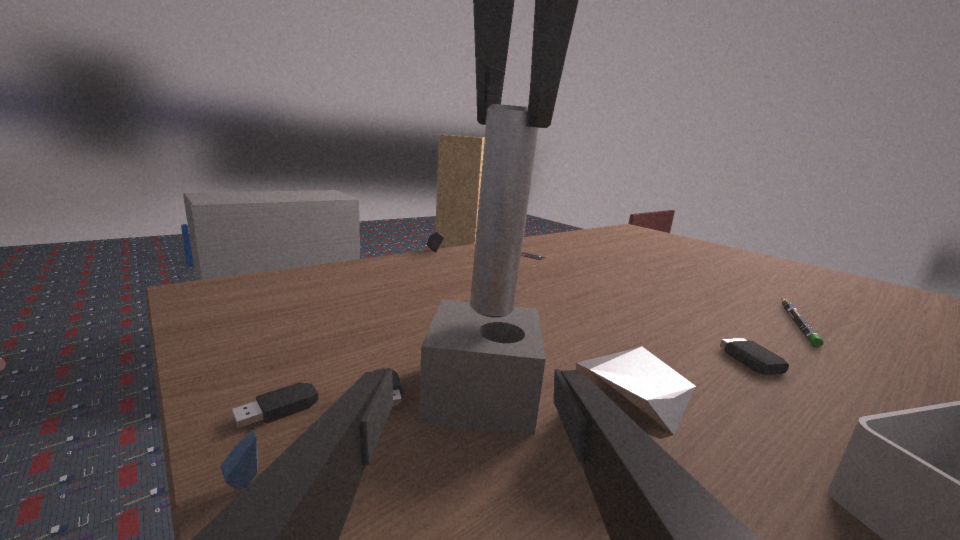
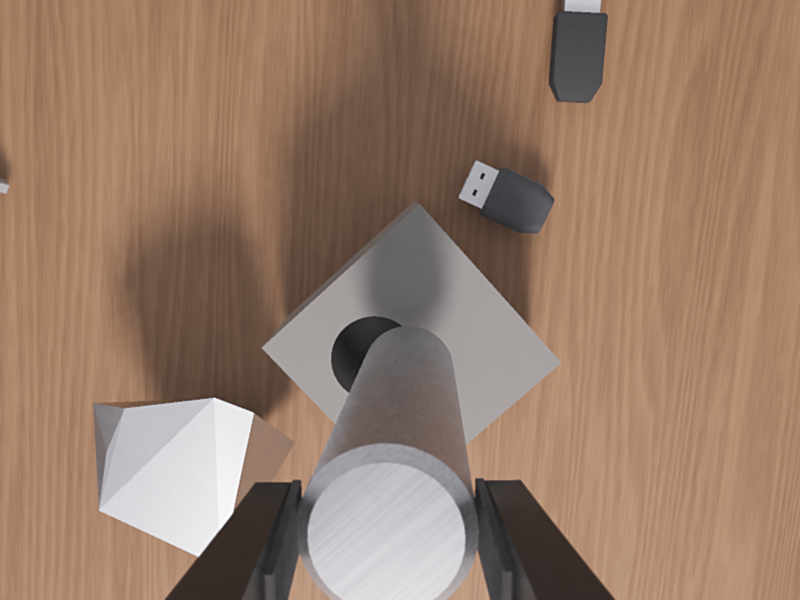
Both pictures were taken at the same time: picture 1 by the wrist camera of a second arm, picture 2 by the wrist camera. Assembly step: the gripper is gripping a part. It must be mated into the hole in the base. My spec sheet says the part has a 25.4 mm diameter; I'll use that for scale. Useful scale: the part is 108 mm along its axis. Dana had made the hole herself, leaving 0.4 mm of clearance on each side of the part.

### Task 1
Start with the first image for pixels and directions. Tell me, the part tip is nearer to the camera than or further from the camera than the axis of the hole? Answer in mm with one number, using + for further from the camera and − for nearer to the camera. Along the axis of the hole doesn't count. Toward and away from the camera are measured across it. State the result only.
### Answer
+7
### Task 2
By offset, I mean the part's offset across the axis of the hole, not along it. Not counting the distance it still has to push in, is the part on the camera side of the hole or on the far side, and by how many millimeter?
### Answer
On the far side, 7 mm.
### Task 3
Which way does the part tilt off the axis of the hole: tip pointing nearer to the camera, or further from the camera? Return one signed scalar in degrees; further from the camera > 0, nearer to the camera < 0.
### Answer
+4
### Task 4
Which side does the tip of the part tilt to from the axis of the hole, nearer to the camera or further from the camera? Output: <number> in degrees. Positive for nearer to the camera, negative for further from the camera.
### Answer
-4
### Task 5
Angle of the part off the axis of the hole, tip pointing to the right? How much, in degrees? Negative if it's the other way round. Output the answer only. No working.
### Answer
-1
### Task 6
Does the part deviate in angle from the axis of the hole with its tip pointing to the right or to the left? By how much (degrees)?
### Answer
left, 1 deg
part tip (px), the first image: (491,308)
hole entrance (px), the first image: (502,332)
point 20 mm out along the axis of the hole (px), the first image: (505,299)
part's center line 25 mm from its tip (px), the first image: (496,268)
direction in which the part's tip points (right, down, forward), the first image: [-0.09, 0.92, 0.37]
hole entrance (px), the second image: (374,359)
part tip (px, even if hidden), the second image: (408,369)
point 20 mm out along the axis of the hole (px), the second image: (373,376)
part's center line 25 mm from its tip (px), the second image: (405,390)
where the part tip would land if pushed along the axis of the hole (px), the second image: (407,360)
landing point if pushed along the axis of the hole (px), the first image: (490,325)
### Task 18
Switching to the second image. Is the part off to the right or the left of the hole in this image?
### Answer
The right
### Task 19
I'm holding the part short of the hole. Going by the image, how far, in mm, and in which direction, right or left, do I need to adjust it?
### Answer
10 mm, left
